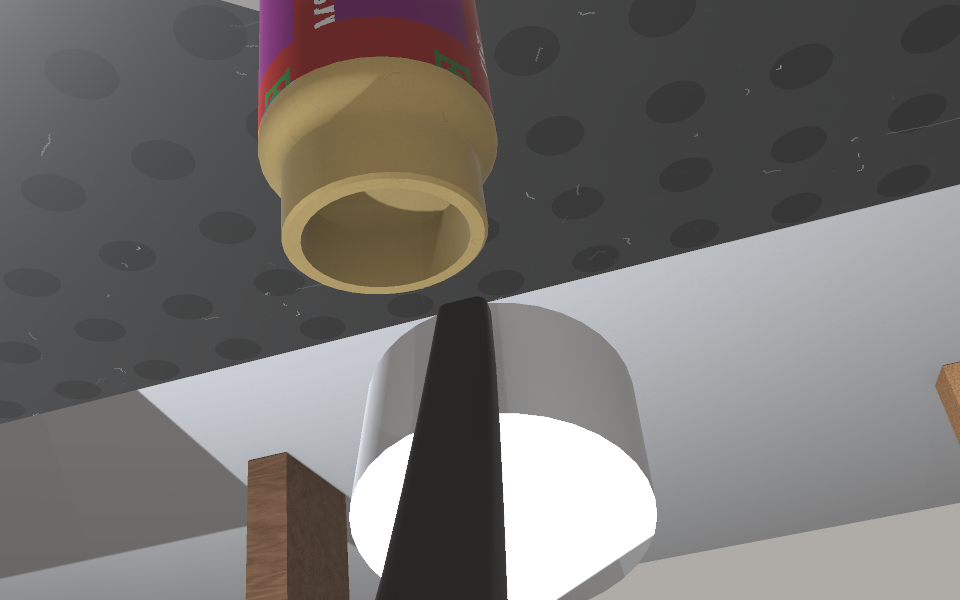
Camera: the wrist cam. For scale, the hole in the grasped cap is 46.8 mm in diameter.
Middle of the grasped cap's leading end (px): [500, 408]
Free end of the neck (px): [386, 241]
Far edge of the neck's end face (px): [396, 293]
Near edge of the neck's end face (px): [375, 179]
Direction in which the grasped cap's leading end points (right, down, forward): [0.01, -0.59, 0.81]
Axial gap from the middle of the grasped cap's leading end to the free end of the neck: 43.7 mm
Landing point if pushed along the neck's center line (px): [475, 225]
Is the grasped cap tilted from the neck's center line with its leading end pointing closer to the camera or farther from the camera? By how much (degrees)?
Farther, 23°
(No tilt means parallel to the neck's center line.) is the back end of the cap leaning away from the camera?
no
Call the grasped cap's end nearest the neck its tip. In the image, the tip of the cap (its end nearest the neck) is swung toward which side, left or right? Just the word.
right
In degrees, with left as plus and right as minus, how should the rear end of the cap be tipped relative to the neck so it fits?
-6°
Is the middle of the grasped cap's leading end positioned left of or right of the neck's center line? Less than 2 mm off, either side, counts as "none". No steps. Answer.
Right
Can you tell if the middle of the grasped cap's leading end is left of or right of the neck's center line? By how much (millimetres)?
Right, 19.5 mm
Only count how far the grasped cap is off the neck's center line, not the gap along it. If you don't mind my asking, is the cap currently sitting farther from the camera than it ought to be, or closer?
closer
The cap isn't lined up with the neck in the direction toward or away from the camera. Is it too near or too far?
Too near
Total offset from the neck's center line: 19.7 mm
